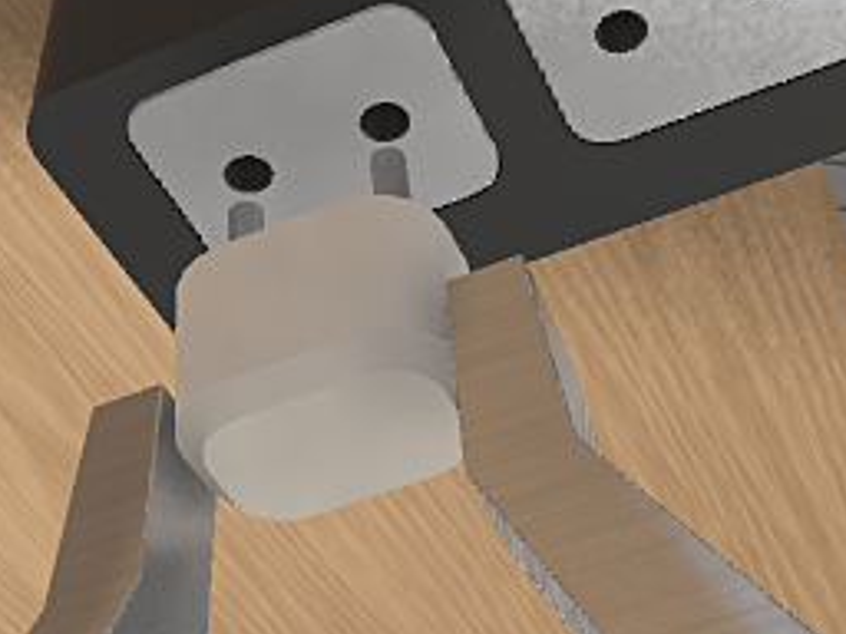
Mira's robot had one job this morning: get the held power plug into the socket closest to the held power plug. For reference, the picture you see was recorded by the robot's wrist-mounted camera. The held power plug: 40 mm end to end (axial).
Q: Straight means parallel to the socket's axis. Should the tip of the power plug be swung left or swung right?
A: It should be swung right.

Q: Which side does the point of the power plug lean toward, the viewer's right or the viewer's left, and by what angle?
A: The viewer's left, 2°
